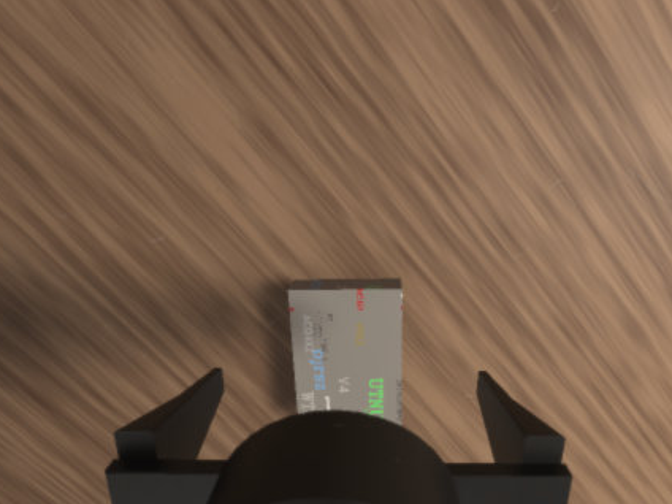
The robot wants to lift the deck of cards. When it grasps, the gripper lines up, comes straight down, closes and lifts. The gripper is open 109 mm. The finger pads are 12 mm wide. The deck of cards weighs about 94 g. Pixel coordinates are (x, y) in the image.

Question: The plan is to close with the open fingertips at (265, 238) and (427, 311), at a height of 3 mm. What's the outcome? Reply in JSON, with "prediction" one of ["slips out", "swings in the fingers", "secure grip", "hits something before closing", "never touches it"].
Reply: {"prediction": "slips out"}
